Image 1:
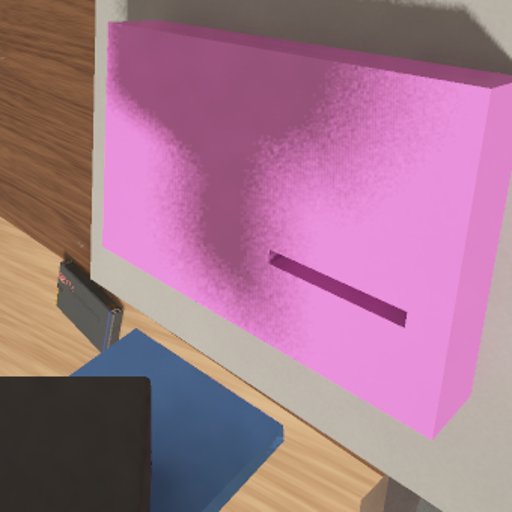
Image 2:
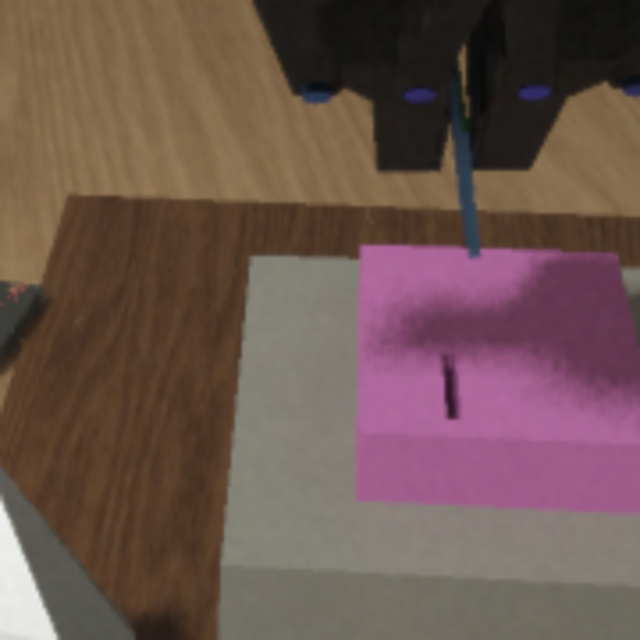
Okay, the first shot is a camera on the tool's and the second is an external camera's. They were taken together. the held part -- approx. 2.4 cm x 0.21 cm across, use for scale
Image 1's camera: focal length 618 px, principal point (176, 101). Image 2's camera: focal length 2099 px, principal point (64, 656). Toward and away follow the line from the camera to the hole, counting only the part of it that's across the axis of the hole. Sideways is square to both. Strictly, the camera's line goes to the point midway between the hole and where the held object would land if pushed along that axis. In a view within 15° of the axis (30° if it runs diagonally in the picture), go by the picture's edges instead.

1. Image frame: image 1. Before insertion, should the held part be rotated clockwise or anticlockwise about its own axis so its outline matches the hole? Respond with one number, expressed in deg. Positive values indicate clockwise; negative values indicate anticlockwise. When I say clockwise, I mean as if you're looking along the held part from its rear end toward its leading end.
1.6
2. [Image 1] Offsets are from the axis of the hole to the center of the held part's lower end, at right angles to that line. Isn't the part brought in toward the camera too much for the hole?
Yes
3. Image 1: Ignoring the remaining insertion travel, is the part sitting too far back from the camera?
No.
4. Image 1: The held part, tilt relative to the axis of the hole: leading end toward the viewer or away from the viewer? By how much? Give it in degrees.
8.4° toward
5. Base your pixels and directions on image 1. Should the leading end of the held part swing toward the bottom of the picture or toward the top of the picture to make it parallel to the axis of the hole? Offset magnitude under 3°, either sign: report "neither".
down
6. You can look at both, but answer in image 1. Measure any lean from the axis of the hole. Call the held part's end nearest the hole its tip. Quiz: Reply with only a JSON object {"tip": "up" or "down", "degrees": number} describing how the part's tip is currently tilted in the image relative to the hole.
{"tip": "up", "degrees": 7.4}
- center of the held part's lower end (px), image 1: (202, 377)
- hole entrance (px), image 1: (331, 285)
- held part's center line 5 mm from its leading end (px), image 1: (172, 403)
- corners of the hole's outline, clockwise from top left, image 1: (269, 249), (407, 311), (404, 328), (268, 263)
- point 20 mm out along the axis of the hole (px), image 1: (250, 334)
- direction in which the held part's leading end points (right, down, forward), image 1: [0.71, -0.31, 0.63]
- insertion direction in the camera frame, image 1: [0.72, -0.12, 0.69]
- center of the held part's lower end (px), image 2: (469, 228)
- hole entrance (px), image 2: (451, 385)
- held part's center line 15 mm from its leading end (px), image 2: (460, 146)
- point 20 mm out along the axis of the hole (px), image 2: (462, 284)
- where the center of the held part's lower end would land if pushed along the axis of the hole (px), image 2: (452, 391)
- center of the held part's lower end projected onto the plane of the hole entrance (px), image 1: (343, 290)
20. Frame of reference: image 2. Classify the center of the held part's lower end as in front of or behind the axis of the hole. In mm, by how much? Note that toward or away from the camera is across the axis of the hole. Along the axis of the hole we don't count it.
2 mm in front
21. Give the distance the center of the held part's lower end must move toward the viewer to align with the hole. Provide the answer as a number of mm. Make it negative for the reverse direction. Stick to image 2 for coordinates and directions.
-2
